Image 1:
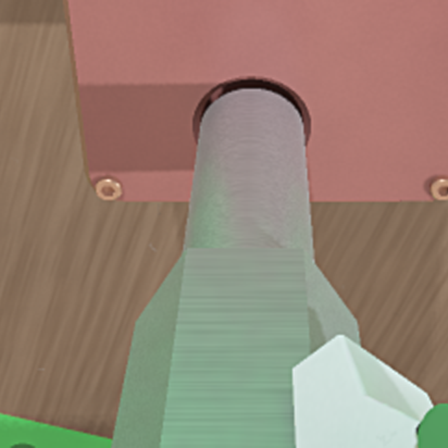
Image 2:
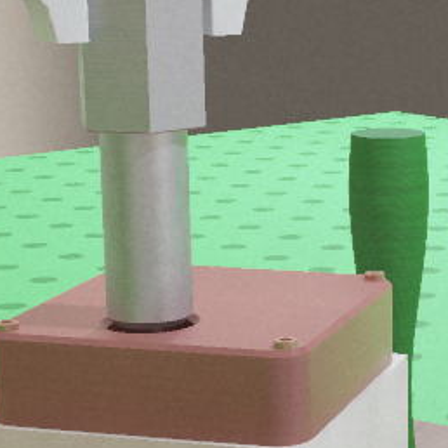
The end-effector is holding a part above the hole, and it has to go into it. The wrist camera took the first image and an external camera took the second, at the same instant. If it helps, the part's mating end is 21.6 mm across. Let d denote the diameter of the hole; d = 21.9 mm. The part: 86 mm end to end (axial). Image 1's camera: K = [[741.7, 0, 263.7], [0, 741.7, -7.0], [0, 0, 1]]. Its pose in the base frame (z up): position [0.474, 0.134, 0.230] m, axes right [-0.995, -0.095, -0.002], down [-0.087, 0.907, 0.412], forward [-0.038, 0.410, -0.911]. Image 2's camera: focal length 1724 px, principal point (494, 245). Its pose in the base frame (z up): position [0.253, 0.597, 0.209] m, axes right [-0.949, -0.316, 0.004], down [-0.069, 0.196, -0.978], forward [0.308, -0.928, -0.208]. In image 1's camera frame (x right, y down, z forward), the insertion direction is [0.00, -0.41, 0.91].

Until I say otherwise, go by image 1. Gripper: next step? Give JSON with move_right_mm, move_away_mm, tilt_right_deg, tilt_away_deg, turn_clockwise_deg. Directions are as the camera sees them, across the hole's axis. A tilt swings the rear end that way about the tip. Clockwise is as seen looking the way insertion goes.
{"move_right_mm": -0.1, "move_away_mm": 0.1, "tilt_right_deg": 0, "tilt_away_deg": 0, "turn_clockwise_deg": 0}
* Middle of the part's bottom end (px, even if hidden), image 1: (252, 127)
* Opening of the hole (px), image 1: (251, 127)
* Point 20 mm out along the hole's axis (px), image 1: (249, 189)
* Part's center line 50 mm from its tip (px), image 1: (246, 321)
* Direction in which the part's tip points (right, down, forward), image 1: [0.00, -0.41, 0.91]
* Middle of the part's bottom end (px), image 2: (150, 320)
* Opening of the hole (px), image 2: (150, 320)
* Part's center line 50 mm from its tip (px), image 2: (143, 123)
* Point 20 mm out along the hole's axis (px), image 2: (147, 243)
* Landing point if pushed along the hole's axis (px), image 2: (150, 320)
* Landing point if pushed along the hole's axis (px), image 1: (252, 127)
